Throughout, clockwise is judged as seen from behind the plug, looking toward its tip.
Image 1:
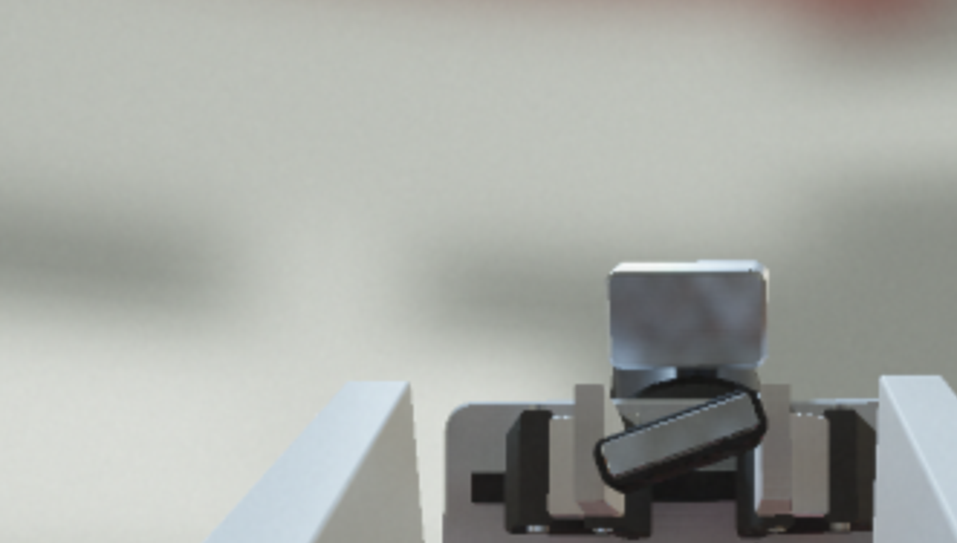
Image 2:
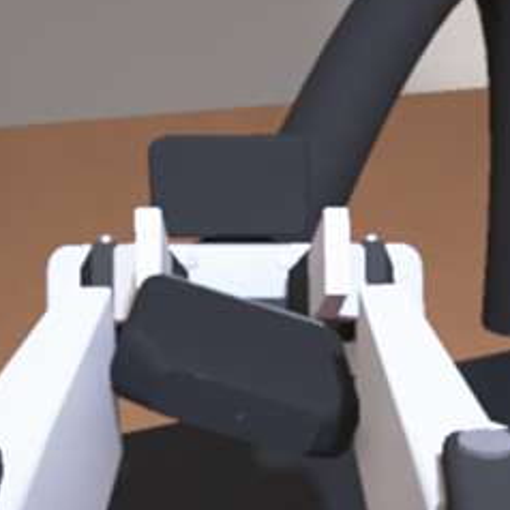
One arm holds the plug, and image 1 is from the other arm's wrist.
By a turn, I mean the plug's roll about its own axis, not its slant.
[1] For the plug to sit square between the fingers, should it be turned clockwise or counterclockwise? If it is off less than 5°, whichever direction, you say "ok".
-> counterclockwise
